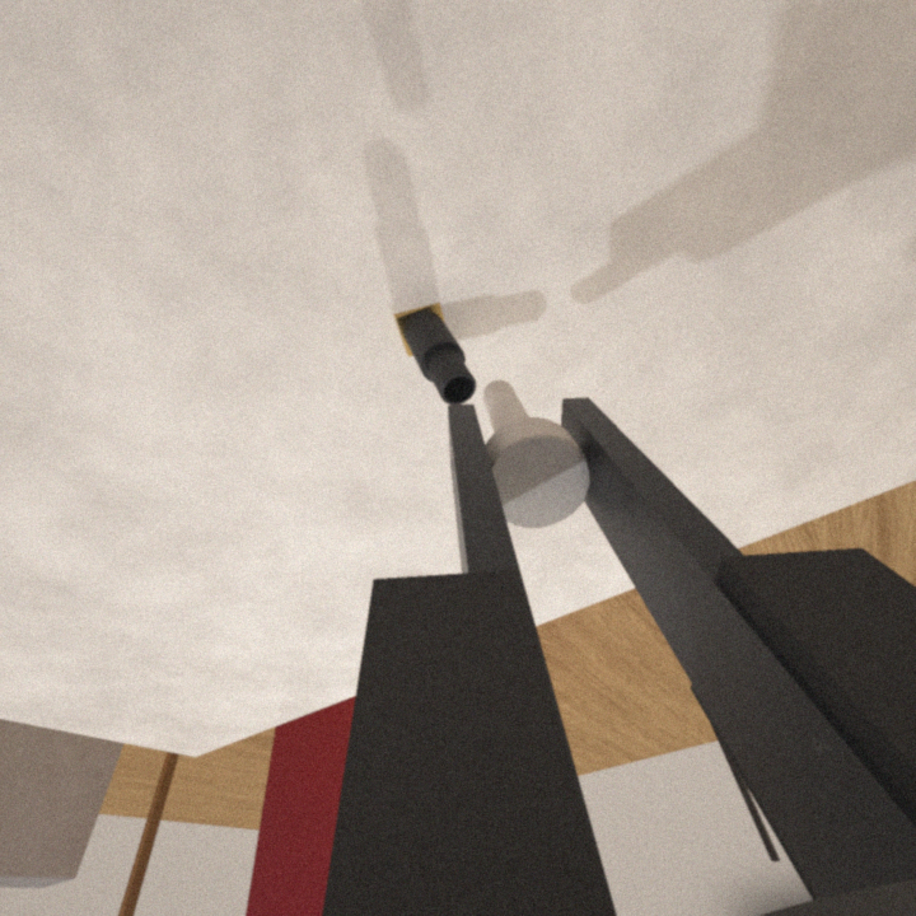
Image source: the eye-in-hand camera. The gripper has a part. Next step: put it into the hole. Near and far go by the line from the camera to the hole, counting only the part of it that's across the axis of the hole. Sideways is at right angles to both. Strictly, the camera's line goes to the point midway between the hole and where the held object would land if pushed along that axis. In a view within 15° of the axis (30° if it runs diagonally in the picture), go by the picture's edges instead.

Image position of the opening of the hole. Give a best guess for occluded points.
(458, 389)

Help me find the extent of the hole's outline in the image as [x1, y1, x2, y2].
[443, 375, 473, 402]

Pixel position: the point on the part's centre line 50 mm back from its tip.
(530, 466)

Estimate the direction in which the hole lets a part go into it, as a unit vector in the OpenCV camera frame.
[-0.29, -0.62, 0.73]

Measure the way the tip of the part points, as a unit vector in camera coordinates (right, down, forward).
[-0.04, -0.41, 0.91]

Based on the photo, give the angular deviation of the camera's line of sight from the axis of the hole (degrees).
38°

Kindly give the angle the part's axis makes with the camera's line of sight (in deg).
20°

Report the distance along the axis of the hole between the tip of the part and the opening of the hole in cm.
1.12 cm

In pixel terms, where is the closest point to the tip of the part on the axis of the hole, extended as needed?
(469, 408)

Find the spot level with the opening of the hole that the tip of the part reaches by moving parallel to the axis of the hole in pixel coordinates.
(486, 377)

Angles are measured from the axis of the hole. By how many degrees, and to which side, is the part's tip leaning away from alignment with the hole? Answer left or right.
5 degrees, right

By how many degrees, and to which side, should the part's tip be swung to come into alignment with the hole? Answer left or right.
5 degrees, left

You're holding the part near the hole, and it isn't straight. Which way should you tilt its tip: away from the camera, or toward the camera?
toward

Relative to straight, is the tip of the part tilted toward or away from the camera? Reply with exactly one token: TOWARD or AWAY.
AWAY
